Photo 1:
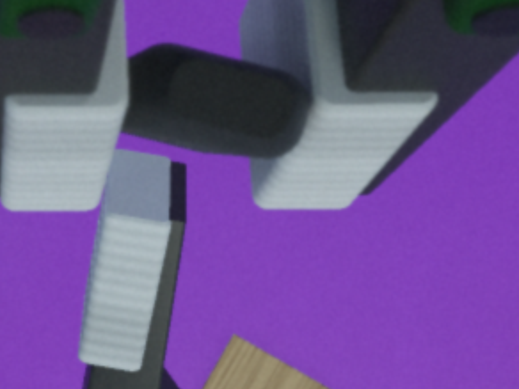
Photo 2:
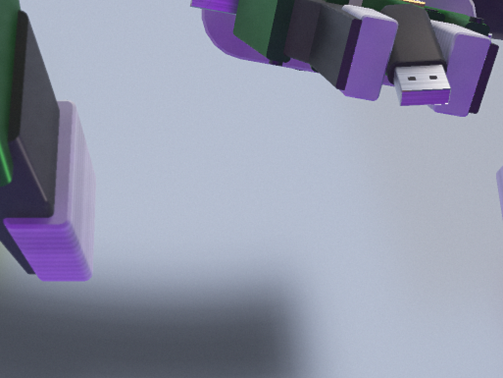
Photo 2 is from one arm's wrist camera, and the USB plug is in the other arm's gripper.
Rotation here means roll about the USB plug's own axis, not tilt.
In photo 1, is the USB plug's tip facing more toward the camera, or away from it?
away
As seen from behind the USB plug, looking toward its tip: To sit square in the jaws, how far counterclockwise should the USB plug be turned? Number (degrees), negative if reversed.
15
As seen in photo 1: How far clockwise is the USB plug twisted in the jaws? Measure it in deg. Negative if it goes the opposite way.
15
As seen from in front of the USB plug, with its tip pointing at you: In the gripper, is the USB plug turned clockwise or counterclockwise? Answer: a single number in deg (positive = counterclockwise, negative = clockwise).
15
